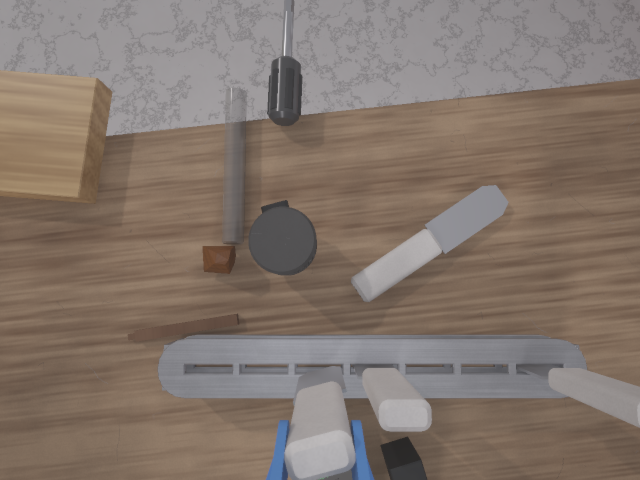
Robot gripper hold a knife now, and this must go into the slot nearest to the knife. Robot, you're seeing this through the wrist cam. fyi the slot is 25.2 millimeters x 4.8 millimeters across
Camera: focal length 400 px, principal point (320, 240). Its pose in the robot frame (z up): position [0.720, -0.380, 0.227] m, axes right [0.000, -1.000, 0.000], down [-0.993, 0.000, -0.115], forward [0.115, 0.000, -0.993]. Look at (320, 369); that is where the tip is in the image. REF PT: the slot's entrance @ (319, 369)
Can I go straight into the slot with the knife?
Not yet. Turn the knife 14° clockwise, as seen from its back end. Then guide it straight in.

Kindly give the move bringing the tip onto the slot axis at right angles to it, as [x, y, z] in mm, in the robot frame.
[-0.2, 0.4, 0.0]

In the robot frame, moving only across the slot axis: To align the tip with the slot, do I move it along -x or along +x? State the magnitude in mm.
-x, 0.2 mm

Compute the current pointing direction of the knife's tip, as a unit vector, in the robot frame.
[0.00, 0.00, -1.00]

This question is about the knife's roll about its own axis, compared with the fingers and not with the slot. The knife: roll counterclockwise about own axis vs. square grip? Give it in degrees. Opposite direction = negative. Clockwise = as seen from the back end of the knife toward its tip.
14
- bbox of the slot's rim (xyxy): [295, 364, 342, 373]
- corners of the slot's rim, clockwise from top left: (295, 364), (342, 364), (342, 373), (295, 373)
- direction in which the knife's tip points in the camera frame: [0.00, 0.12, 0.99]
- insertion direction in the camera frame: [0.00, 0.12, 0.99]
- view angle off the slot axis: 11°

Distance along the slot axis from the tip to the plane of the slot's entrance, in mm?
Can't tell exactly from nearly end-on: probably 0 to 17 mm. A side view would help.
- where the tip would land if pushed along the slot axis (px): (320, 368)
